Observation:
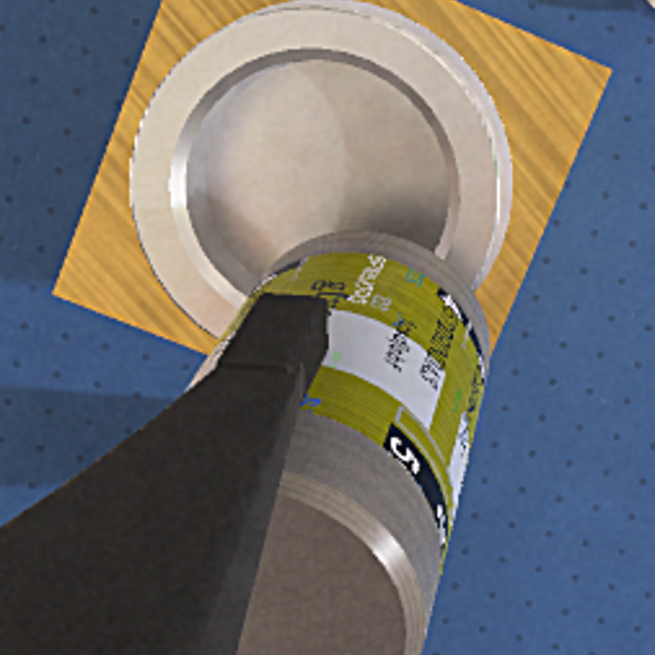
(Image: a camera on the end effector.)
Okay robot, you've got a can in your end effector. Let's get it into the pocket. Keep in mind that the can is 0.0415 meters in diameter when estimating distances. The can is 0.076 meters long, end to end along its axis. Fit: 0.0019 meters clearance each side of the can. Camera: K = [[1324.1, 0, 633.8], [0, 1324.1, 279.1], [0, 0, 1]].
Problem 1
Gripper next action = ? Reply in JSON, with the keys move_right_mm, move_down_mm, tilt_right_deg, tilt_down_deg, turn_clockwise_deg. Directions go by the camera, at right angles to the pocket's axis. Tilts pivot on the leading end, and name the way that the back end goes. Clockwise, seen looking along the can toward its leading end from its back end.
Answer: {"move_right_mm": -9.3, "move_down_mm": -24.2, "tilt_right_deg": 5, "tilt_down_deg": -13, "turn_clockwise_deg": 0}

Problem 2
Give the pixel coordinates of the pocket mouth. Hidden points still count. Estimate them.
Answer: (316, 193)

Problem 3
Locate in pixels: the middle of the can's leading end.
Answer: (370, 339)

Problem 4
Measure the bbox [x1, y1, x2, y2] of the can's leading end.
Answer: [260, 237, 479, 434]

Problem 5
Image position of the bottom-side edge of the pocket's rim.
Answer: (321, 321)

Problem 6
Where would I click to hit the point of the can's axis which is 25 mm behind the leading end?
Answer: (338, 411)

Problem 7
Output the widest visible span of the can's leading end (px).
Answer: 222

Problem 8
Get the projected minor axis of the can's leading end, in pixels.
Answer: 193

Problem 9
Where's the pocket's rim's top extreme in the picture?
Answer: (310, 60)

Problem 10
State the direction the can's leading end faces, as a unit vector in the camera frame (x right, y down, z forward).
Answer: [0.01, -0.40, 0.92]

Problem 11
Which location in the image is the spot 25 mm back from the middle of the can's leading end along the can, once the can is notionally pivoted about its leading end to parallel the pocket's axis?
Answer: (350, 375)

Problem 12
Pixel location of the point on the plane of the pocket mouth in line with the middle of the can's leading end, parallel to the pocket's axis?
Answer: (375, 329)

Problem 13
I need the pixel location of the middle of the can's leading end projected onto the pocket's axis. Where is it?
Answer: (308, 198)

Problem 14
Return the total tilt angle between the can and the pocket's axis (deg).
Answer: 14
